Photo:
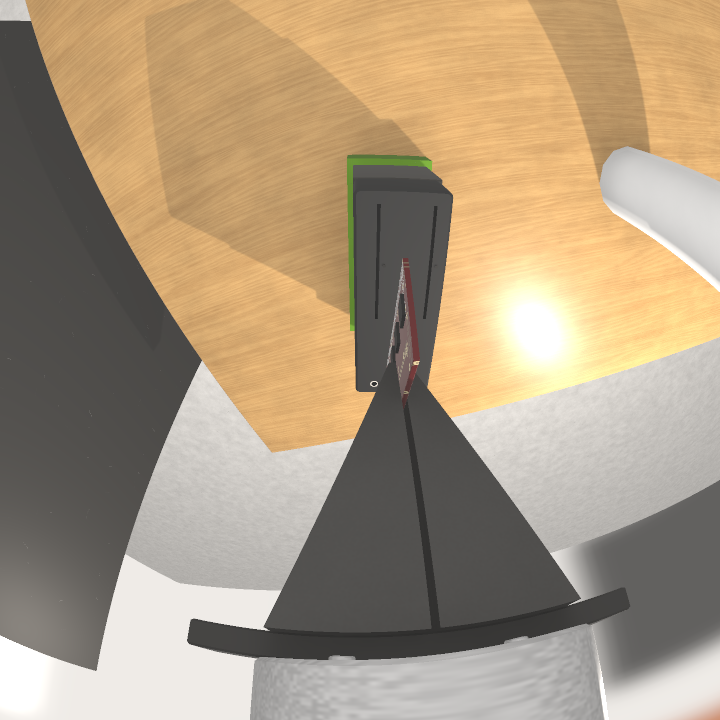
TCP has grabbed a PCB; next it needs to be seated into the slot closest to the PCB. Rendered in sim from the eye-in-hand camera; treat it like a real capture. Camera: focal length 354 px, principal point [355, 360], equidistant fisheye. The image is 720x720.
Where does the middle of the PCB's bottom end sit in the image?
[394, 328]
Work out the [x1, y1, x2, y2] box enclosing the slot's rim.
[374, 206, 380, 317]
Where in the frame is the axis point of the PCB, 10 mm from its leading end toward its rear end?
[395, 351]
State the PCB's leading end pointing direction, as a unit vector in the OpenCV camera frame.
[0.00, -0.87, 0.49]
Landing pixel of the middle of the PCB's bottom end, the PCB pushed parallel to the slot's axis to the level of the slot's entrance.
[381, 249]
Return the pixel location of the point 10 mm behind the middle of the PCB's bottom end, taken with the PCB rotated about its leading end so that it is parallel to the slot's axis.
[396, 344]
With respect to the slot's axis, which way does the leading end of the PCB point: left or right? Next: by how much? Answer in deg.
3.6° right
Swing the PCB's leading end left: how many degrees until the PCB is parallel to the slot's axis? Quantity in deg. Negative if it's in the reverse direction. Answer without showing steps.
3.6
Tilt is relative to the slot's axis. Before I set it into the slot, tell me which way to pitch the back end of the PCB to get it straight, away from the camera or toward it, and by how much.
Toward the camera by 20.4°
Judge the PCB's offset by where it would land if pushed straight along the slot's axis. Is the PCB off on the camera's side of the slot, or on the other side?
the camera's side
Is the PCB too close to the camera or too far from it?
Too close
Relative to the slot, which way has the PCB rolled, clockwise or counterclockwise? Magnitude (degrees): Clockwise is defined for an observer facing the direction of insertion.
0.5° clockwise
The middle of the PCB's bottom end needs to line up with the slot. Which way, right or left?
Left
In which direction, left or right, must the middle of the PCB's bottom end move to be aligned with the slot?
Left
